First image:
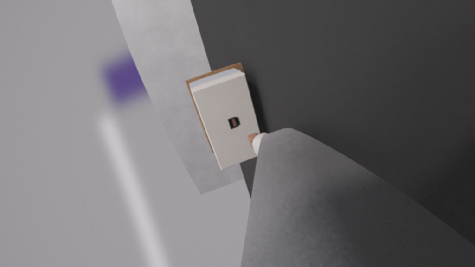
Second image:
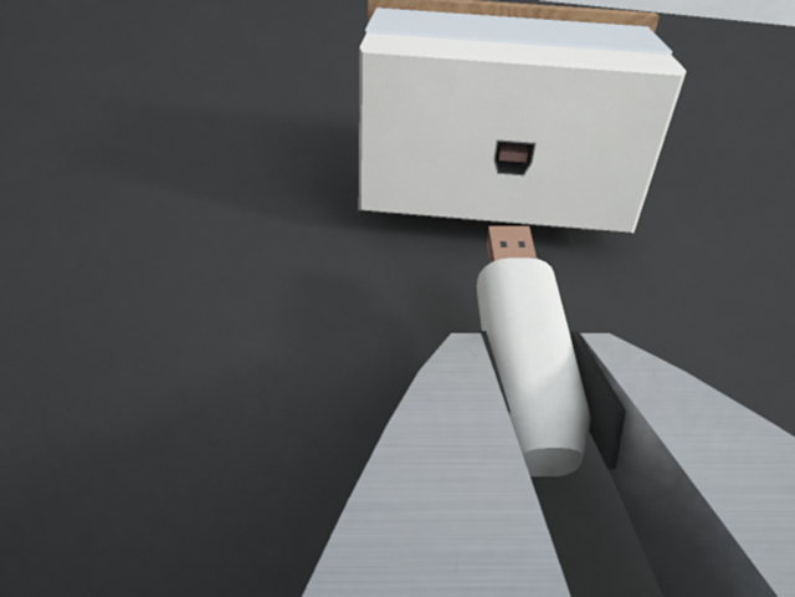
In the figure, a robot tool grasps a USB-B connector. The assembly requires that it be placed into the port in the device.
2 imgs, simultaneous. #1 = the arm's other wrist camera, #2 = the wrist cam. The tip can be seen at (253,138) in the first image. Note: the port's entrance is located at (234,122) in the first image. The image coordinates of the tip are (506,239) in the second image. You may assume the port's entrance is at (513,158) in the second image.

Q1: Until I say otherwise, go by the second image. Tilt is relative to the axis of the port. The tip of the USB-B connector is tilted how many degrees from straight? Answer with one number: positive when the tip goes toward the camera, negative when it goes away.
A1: +10°
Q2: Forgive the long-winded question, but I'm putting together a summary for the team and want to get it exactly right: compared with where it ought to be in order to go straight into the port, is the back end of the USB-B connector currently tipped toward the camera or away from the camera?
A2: Away
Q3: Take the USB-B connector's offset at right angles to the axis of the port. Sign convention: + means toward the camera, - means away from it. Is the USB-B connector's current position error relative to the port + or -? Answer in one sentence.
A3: The error is -.
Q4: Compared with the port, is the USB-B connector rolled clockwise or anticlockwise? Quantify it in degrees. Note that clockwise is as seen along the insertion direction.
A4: anticlockwise, 2°
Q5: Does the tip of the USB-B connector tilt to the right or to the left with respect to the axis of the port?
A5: left
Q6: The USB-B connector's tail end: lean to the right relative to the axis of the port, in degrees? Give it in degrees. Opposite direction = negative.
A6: +3
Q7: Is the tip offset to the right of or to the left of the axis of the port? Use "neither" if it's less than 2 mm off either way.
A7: left
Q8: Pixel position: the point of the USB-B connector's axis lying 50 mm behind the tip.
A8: (548,461)
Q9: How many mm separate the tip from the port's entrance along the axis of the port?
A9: 29.2 mm
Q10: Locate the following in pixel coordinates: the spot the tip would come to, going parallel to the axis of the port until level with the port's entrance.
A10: (499,176)
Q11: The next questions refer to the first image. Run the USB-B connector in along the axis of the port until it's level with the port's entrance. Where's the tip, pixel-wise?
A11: (241,123)
